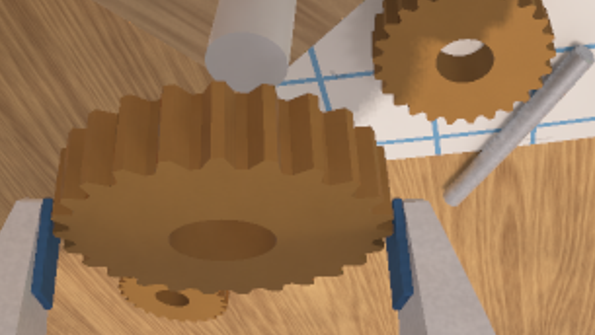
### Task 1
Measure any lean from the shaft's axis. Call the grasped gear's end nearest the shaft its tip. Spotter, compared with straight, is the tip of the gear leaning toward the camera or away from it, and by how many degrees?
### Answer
Toward the camera, 8°
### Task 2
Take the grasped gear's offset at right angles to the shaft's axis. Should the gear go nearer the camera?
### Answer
Yes
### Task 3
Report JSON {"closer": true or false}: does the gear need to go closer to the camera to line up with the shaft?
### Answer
{"closer": true}
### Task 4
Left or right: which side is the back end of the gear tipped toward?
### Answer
Right
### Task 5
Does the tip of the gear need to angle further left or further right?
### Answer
Further right
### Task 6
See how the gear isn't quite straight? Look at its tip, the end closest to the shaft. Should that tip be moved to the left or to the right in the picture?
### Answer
Right
